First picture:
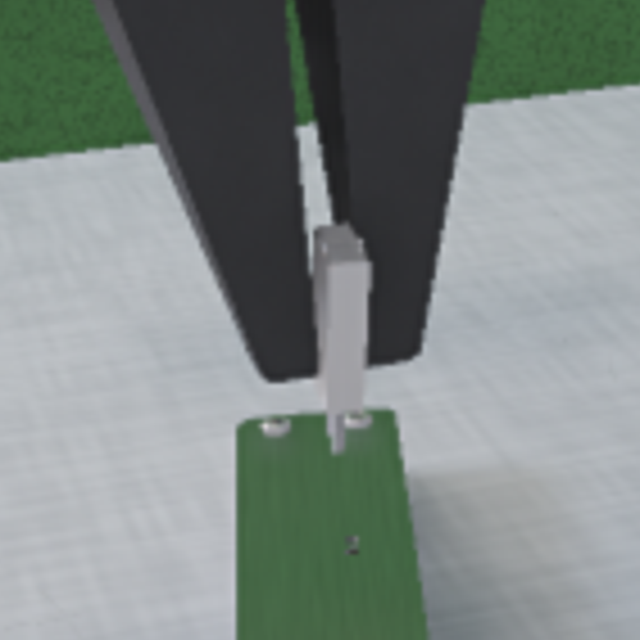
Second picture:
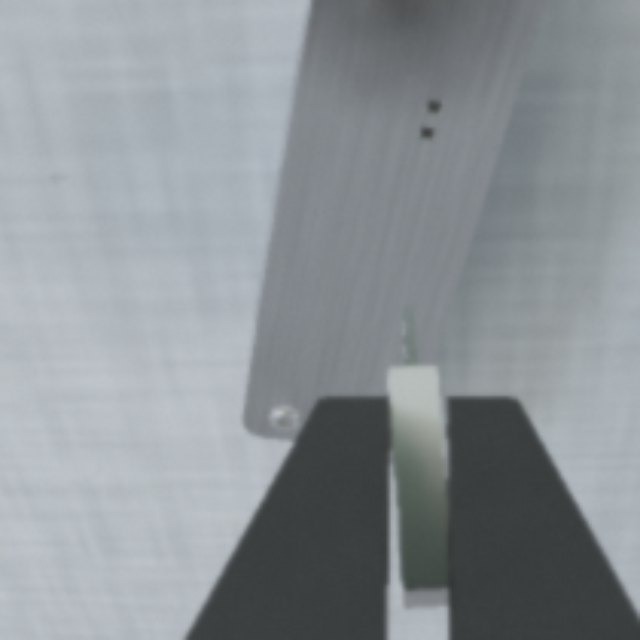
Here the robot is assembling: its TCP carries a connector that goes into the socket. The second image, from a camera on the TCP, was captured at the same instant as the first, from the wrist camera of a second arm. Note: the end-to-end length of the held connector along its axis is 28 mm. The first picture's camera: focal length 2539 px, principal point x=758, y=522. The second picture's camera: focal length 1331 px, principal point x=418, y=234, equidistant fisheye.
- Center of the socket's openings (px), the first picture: x=351, y=545
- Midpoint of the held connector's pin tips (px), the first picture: x=334, y=440
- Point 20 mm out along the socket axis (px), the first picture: x=337, y=397
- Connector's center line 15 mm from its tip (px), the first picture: x=338, y=338
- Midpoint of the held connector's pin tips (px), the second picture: x=408, y=315
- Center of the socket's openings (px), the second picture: x=431, y=121
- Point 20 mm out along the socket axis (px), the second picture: x=436, y=260
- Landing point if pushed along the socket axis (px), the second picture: x=406, y=188
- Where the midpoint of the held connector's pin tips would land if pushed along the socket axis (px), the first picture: x=348, y=579
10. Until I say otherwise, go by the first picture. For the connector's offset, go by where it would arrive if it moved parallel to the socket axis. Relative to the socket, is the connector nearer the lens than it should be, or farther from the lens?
Nearer
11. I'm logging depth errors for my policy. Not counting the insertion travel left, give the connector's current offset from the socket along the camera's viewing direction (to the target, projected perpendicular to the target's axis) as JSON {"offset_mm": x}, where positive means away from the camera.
{"offset_mm": -10}
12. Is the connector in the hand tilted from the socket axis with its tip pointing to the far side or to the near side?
Far side
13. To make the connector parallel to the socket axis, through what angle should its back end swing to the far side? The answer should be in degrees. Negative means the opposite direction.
16
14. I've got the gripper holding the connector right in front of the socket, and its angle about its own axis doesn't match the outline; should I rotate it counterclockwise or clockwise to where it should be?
Rotate it 11° clockwise.
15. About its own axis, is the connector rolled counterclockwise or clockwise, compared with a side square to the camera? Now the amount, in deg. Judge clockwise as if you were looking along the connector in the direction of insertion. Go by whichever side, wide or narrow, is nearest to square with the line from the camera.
Hard to tell from this view: probably between 10° clockwise and 44° counterclockwise. I'd look again from closer, or from another side.
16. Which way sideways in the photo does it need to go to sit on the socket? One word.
right
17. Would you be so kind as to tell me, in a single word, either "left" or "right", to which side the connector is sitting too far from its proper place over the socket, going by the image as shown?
left
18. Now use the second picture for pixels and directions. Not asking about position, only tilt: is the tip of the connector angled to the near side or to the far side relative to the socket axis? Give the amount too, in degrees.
17° to the near side
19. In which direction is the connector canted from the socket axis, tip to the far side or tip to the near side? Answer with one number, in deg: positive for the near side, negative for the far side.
17
